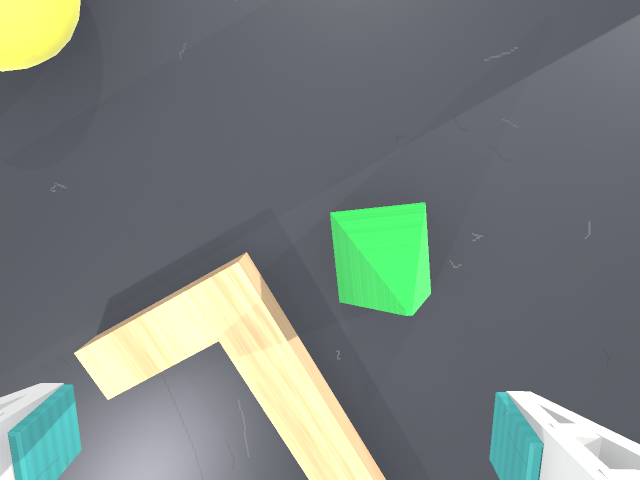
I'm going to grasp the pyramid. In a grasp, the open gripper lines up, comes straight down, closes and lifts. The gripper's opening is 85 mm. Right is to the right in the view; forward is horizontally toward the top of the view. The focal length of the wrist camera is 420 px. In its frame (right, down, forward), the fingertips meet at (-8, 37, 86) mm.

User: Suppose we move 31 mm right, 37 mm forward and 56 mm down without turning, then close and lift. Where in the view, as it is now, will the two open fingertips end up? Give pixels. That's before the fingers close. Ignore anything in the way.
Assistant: (264, 205) and (534, 207)

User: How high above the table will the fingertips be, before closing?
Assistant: 48 mm

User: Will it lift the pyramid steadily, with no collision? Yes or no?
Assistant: No

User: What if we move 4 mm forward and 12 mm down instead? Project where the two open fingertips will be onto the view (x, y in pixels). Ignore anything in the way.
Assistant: (107, 368) and (473, 374)

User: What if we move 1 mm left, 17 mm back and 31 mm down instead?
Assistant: (144, 404) and (440, 410)

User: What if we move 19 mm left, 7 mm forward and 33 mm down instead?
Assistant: (79, 321) and (381, 325)

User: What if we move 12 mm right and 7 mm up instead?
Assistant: (120, 439) and (570, 449)
